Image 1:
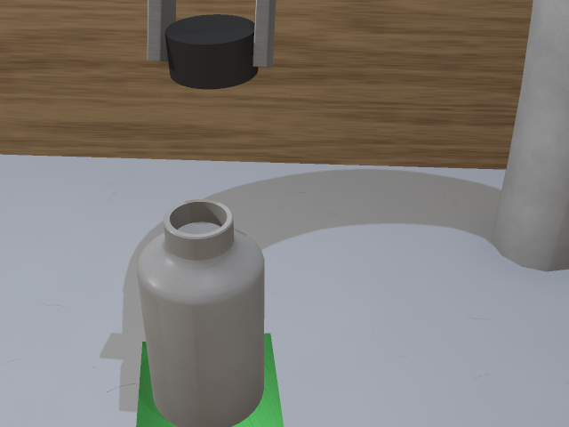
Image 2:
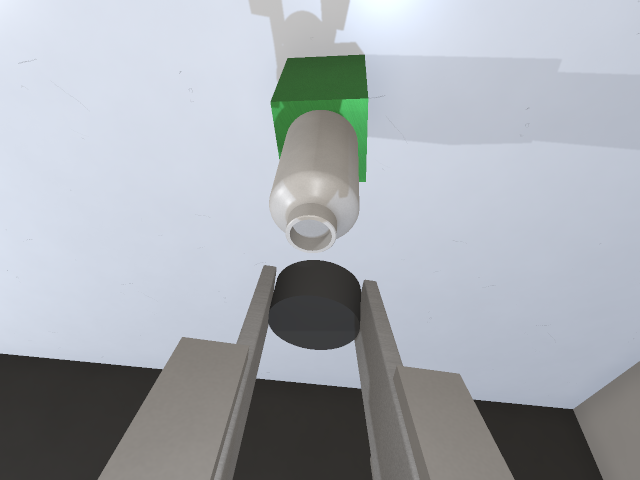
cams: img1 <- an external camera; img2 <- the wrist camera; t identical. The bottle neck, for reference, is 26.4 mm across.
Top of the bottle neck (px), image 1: (198, 217)
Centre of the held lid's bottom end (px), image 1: (214, 71)
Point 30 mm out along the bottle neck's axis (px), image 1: (194, 147)
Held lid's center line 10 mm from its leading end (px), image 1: (212, 45)
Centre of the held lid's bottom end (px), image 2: (318, 289)
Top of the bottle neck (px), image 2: (310, 235)
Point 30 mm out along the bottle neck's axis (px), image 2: (305, 280)
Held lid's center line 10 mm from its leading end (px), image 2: (315, 310)
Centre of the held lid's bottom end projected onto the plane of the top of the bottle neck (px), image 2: (325, 206)
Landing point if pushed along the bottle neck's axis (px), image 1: (218, 189)
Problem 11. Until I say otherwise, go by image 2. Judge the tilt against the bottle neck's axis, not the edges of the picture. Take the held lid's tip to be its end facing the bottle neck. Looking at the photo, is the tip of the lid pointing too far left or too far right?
It's pointing too far right.
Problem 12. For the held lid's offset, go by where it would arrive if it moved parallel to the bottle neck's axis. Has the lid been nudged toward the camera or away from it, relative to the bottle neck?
Toward it
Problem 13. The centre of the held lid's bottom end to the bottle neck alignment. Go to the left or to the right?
Left
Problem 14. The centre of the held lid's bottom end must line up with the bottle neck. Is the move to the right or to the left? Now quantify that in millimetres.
5.6 mm left
